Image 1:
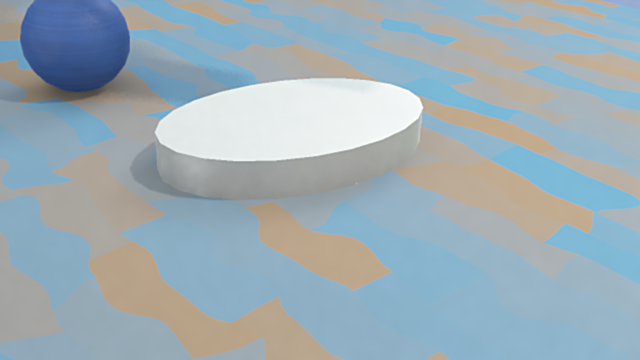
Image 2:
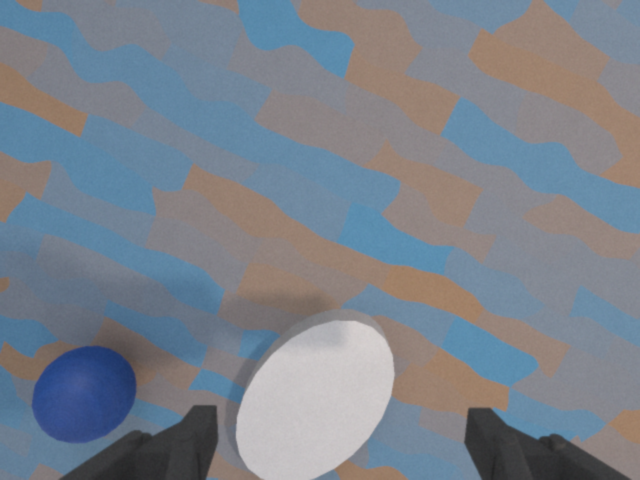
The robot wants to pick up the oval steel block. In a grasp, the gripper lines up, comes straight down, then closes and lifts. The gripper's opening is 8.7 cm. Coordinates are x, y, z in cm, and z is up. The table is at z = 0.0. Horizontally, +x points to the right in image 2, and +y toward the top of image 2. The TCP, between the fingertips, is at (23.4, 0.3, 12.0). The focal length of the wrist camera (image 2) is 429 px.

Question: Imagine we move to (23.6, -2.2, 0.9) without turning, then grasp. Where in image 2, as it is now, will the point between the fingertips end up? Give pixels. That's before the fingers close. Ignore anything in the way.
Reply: (334, 338)

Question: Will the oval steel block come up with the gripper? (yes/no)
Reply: no
